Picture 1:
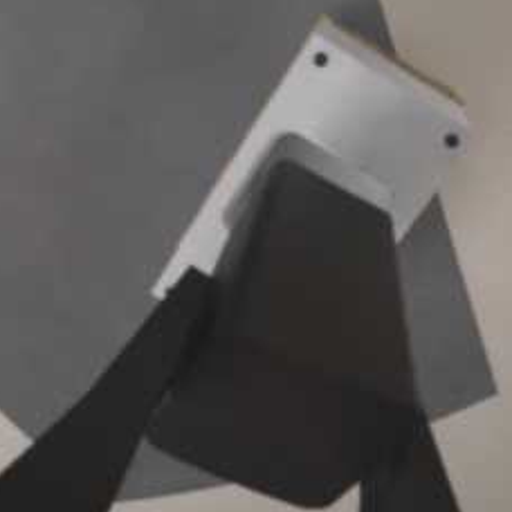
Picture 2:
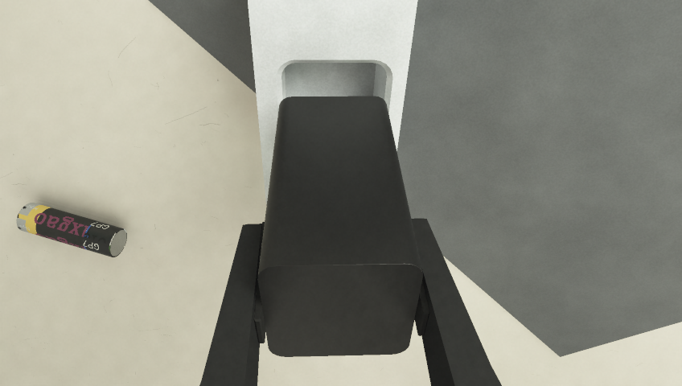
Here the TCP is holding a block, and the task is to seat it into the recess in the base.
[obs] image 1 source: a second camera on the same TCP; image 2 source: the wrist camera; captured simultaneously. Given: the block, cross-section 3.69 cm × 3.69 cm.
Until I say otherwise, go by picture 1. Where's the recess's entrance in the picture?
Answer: (307, 210)
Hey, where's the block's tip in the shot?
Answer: (306, 237)
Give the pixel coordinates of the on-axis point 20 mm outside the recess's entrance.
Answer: (299, 241)
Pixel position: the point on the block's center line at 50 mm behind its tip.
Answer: (288, 351)
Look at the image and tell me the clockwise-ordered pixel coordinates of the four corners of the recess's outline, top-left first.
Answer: (284, 127), (396, 194), (328, 284), (222, 223)
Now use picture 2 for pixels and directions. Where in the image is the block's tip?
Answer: (333, 141)
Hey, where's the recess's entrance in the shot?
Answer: (333, 112)
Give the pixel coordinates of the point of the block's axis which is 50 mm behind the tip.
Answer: (337, 243)
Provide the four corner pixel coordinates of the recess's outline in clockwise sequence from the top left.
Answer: (280, 65), (388, 65), (379, 153), (285, 154)
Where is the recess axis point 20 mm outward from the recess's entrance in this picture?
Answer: (336, 141)
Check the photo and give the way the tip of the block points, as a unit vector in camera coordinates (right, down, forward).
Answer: [-0.03, -0.65, 0.76]
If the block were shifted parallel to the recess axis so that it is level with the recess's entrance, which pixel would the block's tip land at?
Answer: (330, 115)
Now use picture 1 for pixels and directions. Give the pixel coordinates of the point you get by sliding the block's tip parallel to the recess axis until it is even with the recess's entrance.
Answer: (312, 209)
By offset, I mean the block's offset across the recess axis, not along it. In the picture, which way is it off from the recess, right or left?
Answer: right
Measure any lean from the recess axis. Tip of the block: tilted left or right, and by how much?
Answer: Left by 1.6°
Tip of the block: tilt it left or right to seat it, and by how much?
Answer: Right by 1.6°
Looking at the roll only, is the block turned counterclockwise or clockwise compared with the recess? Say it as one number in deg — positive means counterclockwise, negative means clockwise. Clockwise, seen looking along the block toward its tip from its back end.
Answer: 1.2
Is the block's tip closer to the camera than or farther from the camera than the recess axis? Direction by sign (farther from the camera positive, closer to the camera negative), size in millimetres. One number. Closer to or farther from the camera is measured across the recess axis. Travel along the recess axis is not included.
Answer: -1
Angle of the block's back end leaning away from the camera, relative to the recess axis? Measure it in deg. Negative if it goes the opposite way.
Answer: 0.4
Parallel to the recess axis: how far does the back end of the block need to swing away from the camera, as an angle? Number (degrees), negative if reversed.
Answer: -0.4
